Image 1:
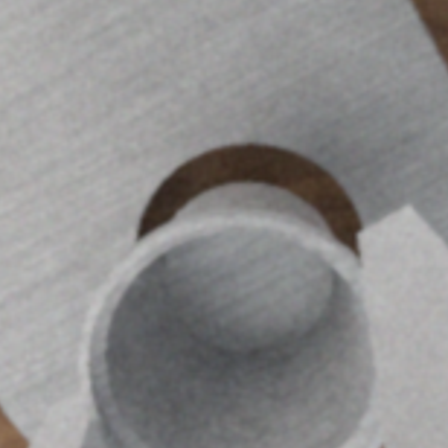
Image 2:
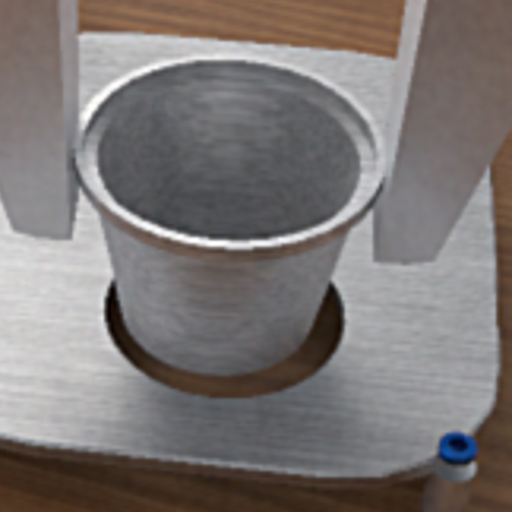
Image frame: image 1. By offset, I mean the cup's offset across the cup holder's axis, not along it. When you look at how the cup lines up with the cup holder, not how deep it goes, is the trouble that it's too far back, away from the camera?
Yes

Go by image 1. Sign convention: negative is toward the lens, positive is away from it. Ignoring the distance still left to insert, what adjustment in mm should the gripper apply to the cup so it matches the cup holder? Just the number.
-1.4
